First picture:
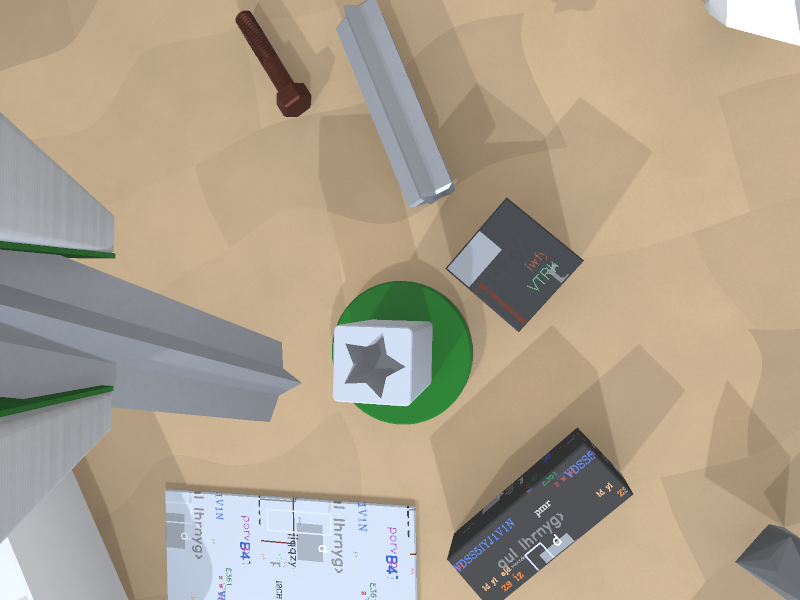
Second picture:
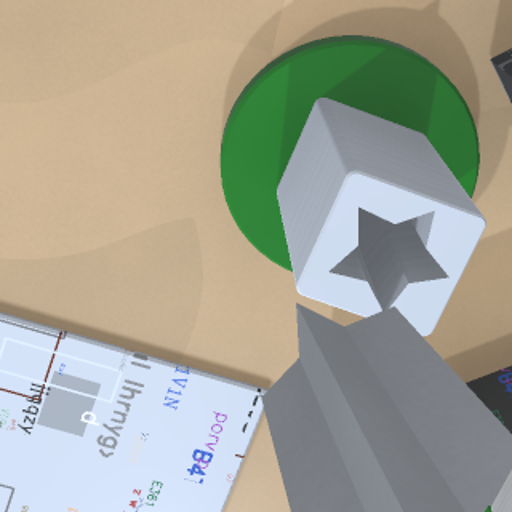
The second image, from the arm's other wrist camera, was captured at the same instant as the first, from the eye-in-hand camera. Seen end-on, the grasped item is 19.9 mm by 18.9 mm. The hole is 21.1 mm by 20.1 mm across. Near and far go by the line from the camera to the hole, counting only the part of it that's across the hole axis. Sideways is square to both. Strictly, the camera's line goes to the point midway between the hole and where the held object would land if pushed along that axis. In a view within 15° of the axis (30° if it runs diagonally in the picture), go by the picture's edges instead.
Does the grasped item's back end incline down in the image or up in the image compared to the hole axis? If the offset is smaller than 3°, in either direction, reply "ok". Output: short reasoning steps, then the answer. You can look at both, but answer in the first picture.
Leading end at [266, 381]
50 mm back along its center line: [111, 344]
If it were straight, that would be at [118, 430]
The difference has a component of 84.4 px up in the image
At about 6.15 px/mm, that's 84.4 / 6.15 = 13.7 mm
Its back end leans asin(13.7 / 50) = 16° that way, so its leading end points down in the image
Answer: Up
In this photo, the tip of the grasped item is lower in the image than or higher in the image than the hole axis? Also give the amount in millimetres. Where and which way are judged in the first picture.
6.5 mm higher
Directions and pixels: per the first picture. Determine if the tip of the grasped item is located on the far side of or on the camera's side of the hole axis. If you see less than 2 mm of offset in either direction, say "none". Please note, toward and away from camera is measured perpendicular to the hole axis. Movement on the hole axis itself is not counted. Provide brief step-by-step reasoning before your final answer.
The first picture: leading end at [266, 381], hole at [371, 365]
The second picture: leading end at [340, 370], hole at [391, 256]
Let g be the gap along the axis, d the offset away from the first picture's camera, and s the offset downward in the first picture
s ≈ -6.5 mm
In the first picture it looks 25.7 mm out along the axis: 0.3 g + 0.95 d + 0.06 s = 25.7
In the second picture it looks 10.2 mm out along the axis: 0.52 g - 0.33 d + 0.79 s = 10.2
Solving: g = 39.1 mm, d = 15.1 mm
Answer: Far side
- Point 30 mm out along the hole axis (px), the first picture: [340, 379]
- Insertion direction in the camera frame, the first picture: [0.22, -0.01, 0.98]
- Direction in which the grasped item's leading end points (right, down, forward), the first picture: [0.27, 0.27, 0.92]
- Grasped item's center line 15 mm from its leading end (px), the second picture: [368, 421]
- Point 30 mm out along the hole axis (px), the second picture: [439, 366]
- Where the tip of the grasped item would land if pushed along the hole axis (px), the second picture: [303, 225]
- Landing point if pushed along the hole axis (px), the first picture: [323, 362]
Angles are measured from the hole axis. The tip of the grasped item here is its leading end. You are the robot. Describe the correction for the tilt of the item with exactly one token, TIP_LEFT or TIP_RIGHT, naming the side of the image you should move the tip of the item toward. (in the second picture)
TIP_RIGHT
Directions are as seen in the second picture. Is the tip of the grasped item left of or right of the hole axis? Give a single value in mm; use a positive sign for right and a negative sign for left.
-12.3
